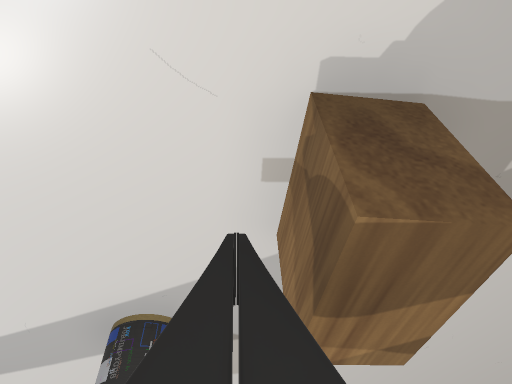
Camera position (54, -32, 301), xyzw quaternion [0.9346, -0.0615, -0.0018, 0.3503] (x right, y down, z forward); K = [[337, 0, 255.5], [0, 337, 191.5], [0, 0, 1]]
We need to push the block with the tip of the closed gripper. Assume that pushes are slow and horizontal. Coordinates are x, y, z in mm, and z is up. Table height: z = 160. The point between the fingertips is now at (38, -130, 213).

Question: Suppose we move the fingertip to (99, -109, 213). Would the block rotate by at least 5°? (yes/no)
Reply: yes

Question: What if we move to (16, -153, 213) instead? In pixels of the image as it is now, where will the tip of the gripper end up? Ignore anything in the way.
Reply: (194, 278)
